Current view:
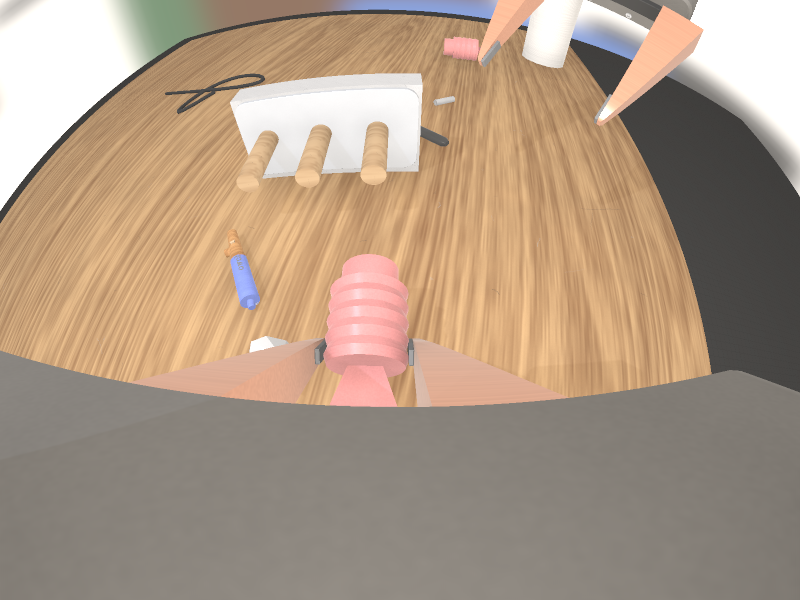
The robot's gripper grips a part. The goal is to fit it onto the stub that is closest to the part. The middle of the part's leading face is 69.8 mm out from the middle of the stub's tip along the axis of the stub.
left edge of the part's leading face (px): x=342, y=269
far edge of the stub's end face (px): x=372, y=184
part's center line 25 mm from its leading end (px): x=368, y=316
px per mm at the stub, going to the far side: 1.2
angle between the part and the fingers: 54.8°
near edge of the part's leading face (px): x=371, y=253
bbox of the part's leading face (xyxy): [342, 253, 398, 285]
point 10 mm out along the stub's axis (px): x=372, y=185
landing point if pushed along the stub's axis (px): x=376, y=178
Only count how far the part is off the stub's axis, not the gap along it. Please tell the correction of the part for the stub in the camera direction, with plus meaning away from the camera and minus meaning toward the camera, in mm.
-2.2 mm
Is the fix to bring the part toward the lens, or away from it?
Toward the lens, 2.2 mm.
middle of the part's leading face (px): x=370, y=270
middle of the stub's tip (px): x=373, y=175
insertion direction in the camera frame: [0.00, -0.87, 0.49]
